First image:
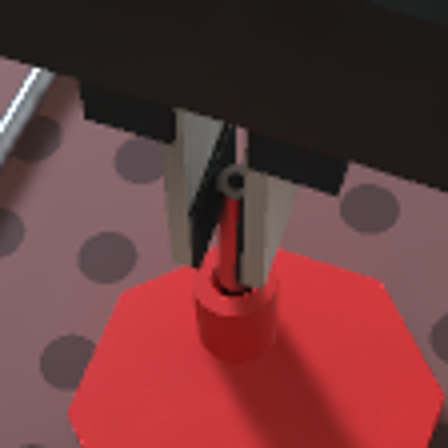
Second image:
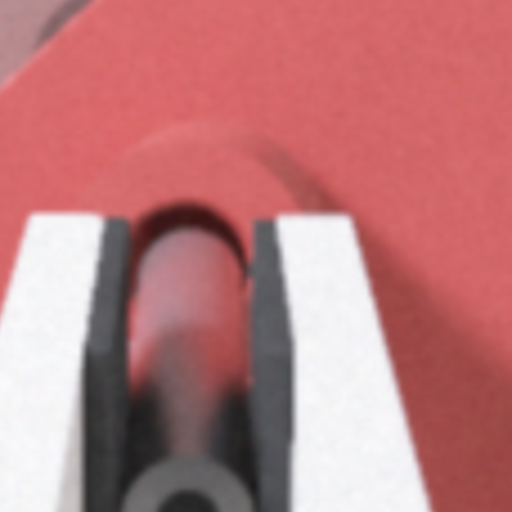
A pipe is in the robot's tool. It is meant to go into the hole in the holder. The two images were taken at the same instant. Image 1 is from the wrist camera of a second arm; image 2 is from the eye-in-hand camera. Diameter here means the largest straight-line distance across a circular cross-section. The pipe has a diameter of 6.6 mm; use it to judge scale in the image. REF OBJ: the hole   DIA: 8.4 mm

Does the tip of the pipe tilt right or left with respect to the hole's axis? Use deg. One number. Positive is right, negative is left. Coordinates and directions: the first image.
-1.7

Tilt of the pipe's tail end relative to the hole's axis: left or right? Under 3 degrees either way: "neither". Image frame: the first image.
neither

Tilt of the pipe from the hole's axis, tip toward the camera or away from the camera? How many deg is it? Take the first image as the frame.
Away, 8.2 degrees

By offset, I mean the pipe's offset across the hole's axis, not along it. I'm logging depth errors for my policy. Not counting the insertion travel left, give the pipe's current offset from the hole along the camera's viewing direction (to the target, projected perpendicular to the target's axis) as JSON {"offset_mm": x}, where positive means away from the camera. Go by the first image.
{"offset_mm": -1}

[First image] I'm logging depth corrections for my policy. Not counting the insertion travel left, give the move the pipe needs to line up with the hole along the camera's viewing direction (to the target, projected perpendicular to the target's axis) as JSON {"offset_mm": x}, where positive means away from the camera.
{"offset_mm": 1}

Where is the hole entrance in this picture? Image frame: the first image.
(234, 278)

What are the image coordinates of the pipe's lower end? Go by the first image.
(235, 275)

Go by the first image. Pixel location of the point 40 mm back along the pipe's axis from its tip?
(236, 193)

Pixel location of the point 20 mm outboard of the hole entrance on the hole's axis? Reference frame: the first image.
(230, 227)

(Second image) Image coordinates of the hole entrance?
(185, 268)

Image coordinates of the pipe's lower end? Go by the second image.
(189, 280)

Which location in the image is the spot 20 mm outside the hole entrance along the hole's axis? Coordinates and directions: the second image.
(155, 311)

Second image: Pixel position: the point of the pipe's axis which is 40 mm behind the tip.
(188, 484)

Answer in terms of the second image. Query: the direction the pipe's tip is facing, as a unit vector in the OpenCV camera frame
[-0.02, -0.17, 0.98]

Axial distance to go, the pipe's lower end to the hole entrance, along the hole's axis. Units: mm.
2 mm

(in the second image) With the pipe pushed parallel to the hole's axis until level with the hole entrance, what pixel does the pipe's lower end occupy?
(193, 275)

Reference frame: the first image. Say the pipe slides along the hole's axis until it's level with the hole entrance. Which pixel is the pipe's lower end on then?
(235, 281)

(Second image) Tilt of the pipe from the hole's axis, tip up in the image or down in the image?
Up

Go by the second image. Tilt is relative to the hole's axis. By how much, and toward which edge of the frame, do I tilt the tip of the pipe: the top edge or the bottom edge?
7.0° toward the bottom edge
